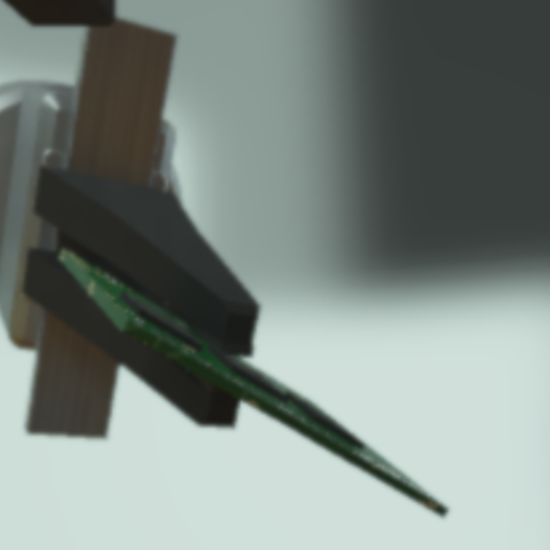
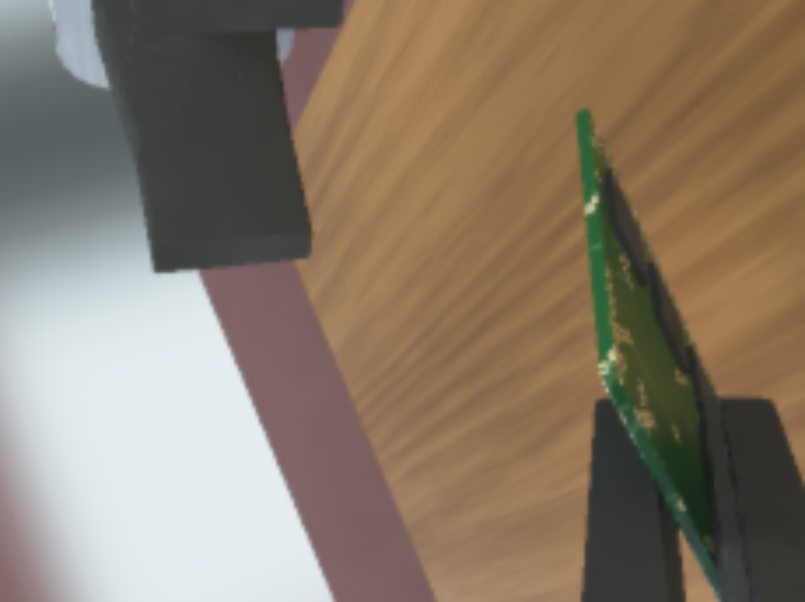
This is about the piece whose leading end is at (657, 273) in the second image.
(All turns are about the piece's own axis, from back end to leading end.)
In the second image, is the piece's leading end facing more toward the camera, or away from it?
Away
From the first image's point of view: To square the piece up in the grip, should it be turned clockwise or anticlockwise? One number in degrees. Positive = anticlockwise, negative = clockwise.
23
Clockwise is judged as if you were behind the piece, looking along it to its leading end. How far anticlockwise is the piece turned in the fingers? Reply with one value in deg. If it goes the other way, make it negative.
23
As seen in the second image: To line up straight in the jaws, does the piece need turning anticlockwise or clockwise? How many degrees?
Clockwise, 23°
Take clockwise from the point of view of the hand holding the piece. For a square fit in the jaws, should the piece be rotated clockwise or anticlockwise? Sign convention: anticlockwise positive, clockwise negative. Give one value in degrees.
-23
